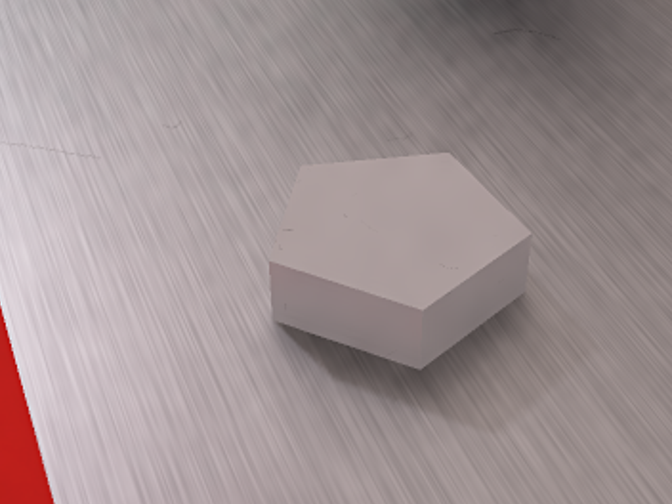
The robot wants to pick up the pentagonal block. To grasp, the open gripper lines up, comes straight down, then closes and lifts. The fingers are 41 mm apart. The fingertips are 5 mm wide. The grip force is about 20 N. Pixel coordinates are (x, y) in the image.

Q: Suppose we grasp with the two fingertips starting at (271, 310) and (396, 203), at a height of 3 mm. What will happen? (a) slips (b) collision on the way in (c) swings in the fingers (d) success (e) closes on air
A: b
